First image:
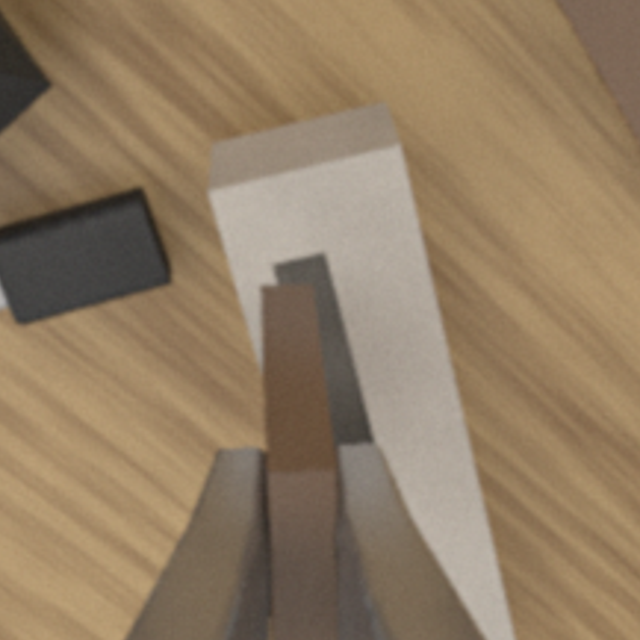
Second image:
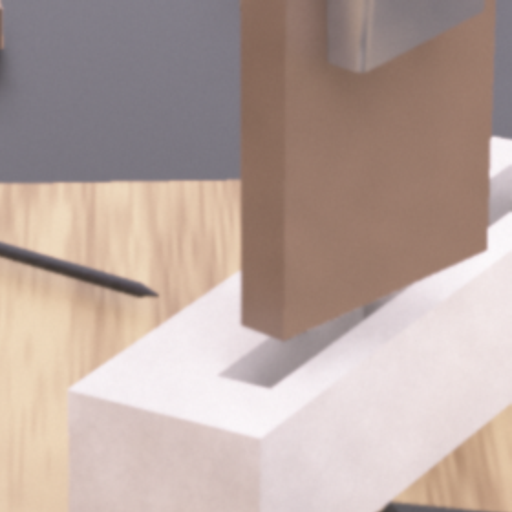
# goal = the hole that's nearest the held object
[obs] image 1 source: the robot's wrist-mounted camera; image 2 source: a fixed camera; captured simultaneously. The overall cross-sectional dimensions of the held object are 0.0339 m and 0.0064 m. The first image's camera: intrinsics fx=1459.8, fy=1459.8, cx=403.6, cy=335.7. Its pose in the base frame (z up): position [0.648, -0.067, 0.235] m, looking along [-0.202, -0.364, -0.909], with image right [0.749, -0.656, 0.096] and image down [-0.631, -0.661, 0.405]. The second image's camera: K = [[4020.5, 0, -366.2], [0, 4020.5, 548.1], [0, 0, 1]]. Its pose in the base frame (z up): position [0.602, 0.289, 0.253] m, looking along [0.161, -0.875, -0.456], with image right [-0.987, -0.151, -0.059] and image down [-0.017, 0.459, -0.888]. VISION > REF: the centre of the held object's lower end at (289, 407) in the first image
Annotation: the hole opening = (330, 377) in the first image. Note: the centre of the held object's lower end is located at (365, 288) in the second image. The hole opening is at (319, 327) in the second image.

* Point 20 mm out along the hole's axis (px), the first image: (339, 449)
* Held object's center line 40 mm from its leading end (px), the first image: (302, 583)
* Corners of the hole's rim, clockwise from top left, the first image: (271, 264), (325, 251), (385, 481), (335, 493)
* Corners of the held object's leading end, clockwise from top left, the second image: (240, 326), (444, 237), (487, 252), (283, 342)
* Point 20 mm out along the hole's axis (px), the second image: (322, 162)
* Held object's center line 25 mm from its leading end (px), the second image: (369, 78)
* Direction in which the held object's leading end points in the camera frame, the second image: [0.07, 0.89, 0.45]
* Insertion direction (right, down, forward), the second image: [0.06, 0.89, 0.46]
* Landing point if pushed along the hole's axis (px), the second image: (364, 337)
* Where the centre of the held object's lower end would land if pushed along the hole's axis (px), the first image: (287, 387)

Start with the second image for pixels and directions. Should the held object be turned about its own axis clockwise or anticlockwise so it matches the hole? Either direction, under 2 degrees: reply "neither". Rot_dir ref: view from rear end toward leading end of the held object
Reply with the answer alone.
Anticlockwise

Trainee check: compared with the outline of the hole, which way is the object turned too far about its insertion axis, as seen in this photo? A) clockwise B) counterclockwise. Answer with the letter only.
A

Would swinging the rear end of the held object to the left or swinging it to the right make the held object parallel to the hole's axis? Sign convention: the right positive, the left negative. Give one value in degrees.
0

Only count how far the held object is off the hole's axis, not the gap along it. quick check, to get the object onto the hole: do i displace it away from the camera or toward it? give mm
away from the camera, 2.8 mm

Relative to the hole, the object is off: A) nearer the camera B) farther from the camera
A

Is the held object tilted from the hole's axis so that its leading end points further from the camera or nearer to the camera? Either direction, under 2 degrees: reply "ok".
ok

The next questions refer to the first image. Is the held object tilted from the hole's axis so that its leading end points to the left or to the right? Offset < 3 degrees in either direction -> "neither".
neither

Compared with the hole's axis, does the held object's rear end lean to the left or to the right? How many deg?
Right, 1 degree

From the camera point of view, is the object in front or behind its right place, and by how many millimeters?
Behind, 0.9 mm

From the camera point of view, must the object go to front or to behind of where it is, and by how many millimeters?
To front, 0.9 mm
